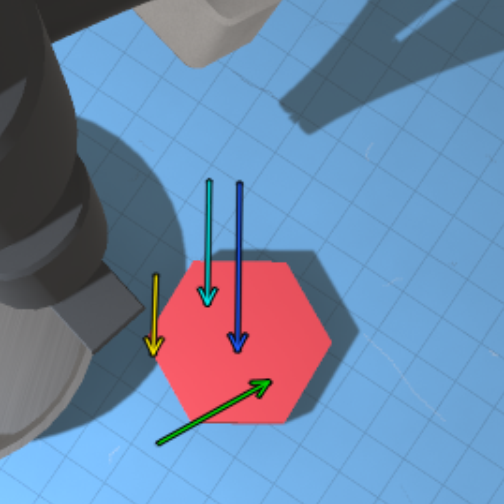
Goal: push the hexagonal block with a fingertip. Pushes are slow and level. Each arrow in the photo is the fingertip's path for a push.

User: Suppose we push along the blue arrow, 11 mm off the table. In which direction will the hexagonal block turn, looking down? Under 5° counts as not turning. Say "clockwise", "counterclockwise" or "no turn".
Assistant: no turn
